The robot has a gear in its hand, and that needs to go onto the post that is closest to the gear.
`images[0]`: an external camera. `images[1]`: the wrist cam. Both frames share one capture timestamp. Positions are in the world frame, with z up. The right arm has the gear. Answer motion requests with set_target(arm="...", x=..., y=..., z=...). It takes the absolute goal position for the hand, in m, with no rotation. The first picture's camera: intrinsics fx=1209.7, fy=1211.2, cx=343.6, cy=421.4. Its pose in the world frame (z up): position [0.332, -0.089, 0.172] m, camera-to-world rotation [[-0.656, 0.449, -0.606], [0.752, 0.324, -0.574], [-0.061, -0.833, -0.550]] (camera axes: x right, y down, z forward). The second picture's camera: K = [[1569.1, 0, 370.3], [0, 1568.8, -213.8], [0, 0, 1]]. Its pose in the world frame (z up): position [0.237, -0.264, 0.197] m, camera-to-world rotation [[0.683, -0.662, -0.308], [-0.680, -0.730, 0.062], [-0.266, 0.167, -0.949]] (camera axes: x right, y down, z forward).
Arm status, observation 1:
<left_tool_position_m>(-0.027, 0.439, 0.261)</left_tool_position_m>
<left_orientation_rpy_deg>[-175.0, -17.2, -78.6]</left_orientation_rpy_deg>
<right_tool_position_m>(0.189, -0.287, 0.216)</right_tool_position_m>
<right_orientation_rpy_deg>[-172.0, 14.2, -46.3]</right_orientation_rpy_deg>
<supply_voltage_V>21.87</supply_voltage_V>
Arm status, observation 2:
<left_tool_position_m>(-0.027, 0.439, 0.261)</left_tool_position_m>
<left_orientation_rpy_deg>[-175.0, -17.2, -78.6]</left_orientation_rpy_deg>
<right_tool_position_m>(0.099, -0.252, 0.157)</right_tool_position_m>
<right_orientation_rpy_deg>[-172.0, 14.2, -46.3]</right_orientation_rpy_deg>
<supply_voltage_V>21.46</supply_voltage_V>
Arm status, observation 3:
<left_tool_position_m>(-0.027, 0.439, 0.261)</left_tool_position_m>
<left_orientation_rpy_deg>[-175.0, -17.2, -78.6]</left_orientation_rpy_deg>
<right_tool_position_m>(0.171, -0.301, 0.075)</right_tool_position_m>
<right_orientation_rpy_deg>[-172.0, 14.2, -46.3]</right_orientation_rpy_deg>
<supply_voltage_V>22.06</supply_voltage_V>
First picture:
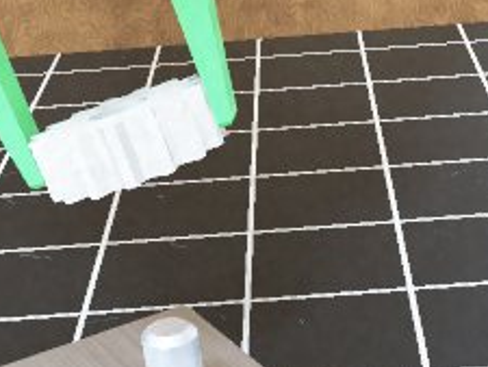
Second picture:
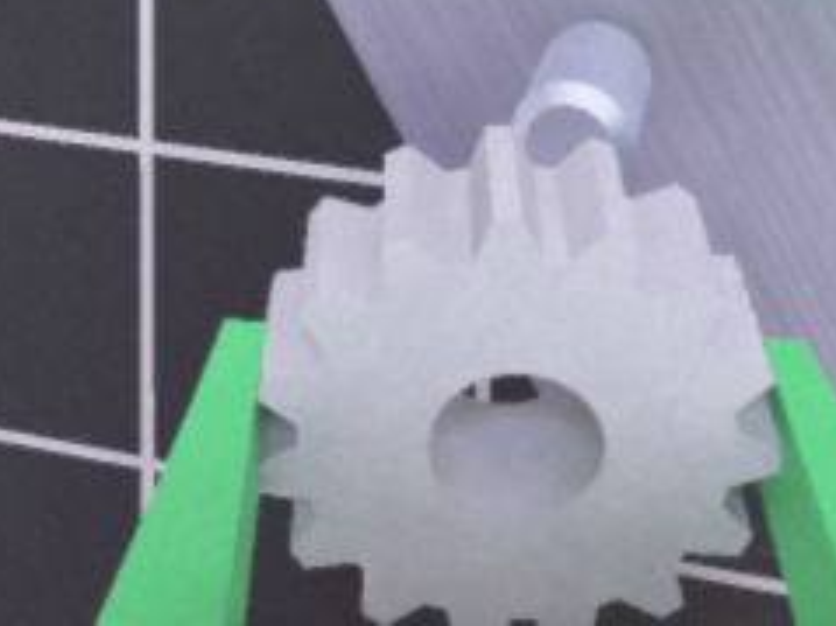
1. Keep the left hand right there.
set_target(arm="left", x=-0.027, y=0.439, z=0.261)
